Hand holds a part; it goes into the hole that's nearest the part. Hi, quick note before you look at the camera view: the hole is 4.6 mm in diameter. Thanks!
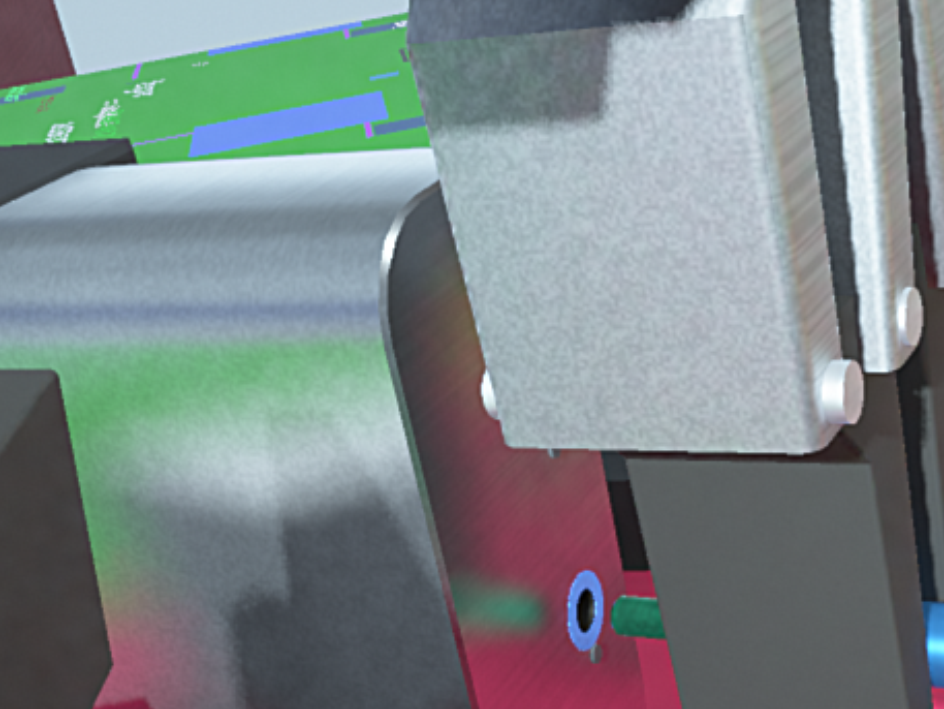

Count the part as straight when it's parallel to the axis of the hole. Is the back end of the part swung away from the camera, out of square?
No
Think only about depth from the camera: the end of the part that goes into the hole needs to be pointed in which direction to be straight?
Toward the camera
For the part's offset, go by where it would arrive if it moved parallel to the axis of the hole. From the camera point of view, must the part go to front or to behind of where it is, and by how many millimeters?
To behind, 1 mm
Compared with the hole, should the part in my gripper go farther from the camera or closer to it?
It should go farther from the camera.
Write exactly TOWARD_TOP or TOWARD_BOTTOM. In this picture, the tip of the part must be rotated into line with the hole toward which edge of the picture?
TOWARD_BOTTOM
